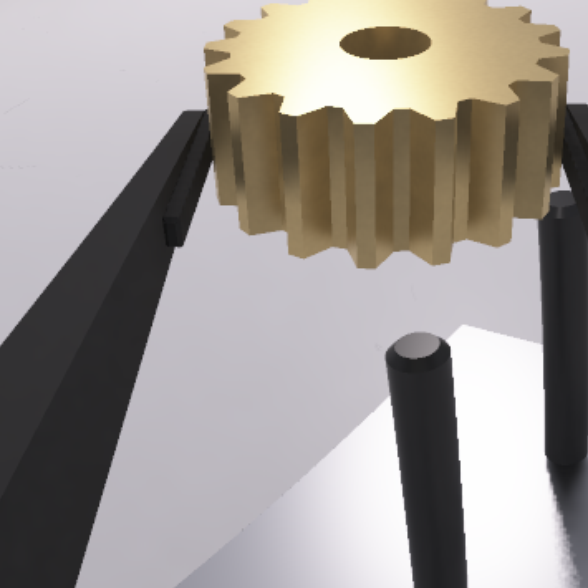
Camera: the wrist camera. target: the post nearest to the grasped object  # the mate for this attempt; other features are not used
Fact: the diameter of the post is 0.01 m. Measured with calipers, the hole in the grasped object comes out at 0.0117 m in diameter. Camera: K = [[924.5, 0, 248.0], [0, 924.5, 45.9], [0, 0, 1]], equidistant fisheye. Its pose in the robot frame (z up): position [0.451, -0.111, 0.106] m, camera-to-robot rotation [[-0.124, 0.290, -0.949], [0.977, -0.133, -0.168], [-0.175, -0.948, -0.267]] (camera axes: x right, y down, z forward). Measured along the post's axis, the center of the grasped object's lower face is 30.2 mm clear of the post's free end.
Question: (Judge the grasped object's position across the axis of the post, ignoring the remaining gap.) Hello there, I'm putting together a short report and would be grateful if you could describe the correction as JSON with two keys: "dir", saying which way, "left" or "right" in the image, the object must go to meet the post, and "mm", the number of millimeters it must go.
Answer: {"dir": "right", "mm": 1.2}

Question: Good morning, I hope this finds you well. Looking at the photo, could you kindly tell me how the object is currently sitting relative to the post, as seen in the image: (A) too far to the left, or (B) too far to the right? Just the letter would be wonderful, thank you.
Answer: A
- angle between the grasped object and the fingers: 90 deg

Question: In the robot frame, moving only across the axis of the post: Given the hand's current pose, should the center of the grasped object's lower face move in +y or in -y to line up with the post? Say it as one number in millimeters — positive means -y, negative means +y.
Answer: -1.1

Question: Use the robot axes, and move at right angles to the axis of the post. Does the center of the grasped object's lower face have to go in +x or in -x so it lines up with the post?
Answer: -x

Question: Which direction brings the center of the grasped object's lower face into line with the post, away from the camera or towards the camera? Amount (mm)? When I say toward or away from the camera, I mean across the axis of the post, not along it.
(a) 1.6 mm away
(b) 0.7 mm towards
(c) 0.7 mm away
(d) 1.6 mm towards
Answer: a

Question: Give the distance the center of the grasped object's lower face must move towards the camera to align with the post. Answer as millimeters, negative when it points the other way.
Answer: -1.6

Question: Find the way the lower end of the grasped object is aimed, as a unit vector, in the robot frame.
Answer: [-0.08, -0.11, -0.99]

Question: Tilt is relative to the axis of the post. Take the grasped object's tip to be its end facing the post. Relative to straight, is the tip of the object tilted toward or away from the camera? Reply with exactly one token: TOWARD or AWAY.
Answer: AWAY
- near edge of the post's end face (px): [418, 358]
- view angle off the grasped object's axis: 61 deg
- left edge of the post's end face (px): [394, 347]
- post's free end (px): [417, 344]

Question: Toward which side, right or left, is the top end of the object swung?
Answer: right

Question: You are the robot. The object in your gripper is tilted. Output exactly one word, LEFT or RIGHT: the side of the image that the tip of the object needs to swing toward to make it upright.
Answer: RIGHT
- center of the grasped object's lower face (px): [387, 169]

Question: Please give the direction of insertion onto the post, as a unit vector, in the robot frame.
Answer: [0.00, 0.00, -1.00]
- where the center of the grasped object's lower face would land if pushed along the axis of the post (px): [410, 352]
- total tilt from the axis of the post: 8 deg
